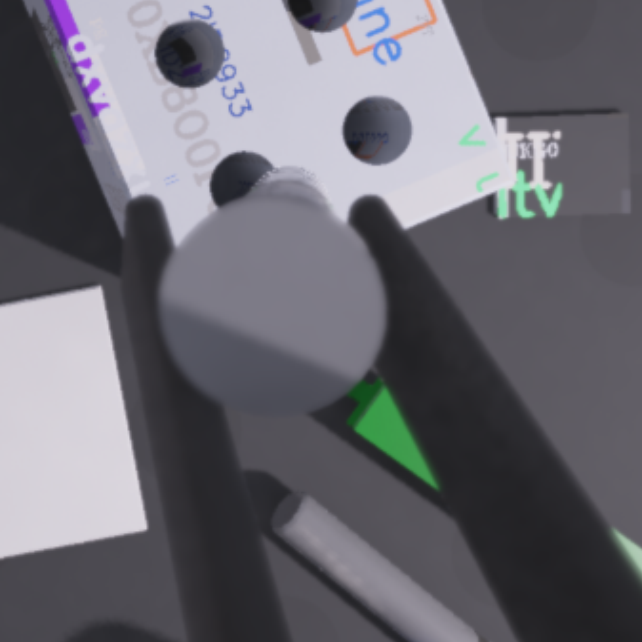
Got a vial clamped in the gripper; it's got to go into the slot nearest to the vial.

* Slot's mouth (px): (244, 185)
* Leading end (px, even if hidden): (290, 202)
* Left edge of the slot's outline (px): (209, 185)
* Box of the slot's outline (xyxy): [209, 150, 279, 220]
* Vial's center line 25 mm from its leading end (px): (288, 213)
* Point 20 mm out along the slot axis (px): (270, 190)

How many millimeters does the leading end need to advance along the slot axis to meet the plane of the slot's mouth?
Unclear when looking along the axis: about 18 to 41 mm. A side view would settle it.
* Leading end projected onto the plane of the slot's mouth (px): (238, 191)
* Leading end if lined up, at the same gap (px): (297, 195)
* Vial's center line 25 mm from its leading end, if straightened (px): (339, 212)

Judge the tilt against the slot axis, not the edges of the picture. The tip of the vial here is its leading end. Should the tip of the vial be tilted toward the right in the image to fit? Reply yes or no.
no

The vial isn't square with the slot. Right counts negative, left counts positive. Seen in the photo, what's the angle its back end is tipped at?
16°

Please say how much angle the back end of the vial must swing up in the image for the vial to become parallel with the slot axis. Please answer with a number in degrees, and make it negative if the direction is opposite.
1

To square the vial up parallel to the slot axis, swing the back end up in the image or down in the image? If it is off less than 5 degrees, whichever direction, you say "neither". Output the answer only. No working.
neither

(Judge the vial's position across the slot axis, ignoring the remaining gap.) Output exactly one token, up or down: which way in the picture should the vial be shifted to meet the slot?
up

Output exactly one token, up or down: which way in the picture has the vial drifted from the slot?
down
